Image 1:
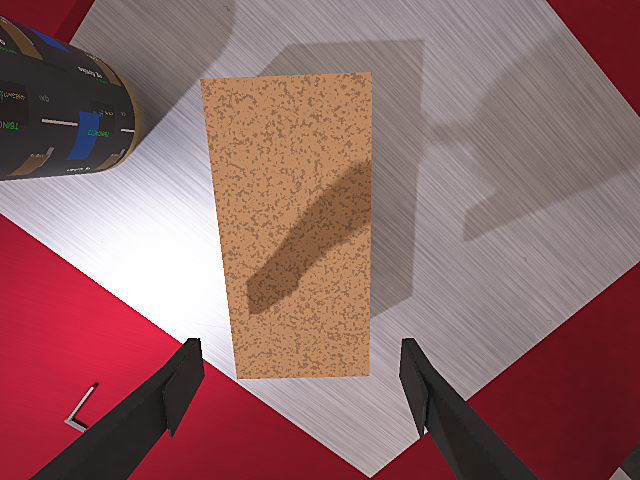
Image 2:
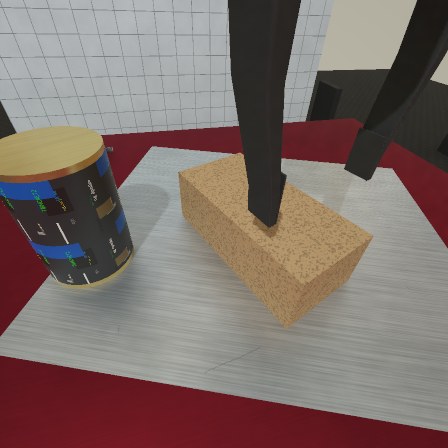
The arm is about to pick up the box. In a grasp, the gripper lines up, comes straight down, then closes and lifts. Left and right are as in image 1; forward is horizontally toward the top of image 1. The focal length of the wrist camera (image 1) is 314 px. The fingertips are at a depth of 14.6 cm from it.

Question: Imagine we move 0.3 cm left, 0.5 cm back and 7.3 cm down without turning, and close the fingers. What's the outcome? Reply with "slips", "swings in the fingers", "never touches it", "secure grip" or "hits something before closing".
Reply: secure grip

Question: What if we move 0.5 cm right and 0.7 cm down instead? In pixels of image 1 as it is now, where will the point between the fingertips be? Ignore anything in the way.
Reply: (311, 347)

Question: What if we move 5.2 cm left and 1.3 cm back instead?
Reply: (192, 380)

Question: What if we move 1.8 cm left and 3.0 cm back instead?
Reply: (265, 409)

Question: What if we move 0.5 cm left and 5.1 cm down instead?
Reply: (298, 305)

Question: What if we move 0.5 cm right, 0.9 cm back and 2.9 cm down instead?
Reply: (314, 339)

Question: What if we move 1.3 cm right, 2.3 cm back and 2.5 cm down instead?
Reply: (327, 365)

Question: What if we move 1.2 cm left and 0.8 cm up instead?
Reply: (272, 369)

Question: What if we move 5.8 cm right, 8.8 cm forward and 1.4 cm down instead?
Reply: (435, 161)
